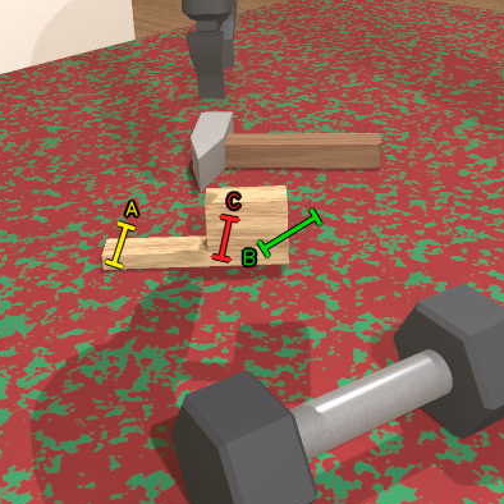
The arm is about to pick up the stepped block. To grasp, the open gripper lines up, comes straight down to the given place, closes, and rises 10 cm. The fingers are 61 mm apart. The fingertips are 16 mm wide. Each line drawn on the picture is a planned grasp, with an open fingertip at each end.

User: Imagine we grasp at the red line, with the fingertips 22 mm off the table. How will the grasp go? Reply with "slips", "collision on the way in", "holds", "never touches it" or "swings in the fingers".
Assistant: holds
